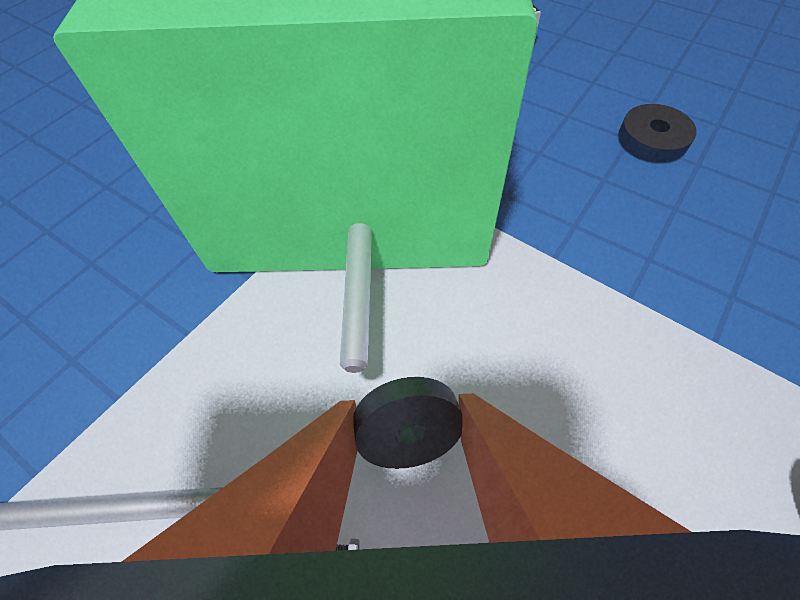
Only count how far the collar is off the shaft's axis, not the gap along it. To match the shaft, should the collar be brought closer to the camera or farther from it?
Closer
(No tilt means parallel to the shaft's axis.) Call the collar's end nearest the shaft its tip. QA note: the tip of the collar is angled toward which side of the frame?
Left
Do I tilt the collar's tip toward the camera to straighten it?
Yes.
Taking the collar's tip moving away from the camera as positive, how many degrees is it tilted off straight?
23.3°
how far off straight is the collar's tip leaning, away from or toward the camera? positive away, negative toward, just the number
+23.3°
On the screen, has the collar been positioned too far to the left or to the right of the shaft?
It has been positioned too far to the right.
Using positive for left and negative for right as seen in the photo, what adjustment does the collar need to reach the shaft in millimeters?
+16.5 mm
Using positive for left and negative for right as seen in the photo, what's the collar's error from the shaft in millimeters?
-16.5 mm
